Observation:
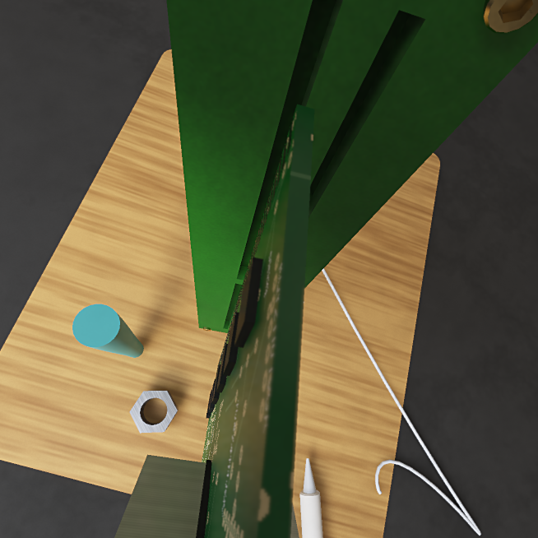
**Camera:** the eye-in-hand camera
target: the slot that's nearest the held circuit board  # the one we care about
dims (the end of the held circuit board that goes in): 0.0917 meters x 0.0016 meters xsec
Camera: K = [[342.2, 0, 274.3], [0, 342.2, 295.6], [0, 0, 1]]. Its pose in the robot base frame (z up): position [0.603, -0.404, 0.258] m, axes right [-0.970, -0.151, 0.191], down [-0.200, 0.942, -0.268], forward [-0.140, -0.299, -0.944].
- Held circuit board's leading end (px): [238, 310]
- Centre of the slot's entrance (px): [260, 215]
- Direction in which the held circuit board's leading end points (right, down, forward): [0.09, -0.89, 0.45]
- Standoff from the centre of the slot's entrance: 23.1 mm
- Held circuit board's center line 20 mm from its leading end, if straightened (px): [218, 412]
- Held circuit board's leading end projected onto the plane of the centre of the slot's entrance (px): [257, 212]

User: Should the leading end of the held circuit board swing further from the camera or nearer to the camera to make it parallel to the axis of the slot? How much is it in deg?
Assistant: Nearer, 9.8°

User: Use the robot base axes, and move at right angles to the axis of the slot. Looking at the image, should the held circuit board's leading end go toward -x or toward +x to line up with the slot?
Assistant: -x

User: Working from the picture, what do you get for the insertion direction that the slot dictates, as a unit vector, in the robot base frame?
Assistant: [0.00, -1.00, 0.00]

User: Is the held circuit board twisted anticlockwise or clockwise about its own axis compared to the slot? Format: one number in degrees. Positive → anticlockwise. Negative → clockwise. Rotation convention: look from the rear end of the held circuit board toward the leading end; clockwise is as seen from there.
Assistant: -0.5

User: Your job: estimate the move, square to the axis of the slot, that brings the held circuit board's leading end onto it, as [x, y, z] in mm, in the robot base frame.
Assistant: [-1.0, 0.0, -1.1]

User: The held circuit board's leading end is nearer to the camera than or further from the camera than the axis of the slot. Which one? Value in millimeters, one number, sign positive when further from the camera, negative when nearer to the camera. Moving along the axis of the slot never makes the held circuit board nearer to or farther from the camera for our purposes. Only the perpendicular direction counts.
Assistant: -1.2

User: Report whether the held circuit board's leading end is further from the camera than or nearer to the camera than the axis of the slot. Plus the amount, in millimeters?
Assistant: Nearer, 1.2 mm

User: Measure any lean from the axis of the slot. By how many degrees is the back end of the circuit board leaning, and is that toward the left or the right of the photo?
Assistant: 2.1°, toward the right.

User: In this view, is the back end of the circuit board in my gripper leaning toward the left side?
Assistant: No

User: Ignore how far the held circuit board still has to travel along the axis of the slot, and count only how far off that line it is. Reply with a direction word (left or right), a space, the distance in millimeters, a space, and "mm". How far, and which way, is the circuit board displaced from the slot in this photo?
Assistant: left 0.9 mm

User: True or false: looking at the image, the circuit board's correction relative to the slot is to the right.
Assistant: True

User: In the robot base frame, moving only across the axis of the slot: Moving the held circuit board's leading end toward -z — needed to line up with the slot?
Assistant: Yes
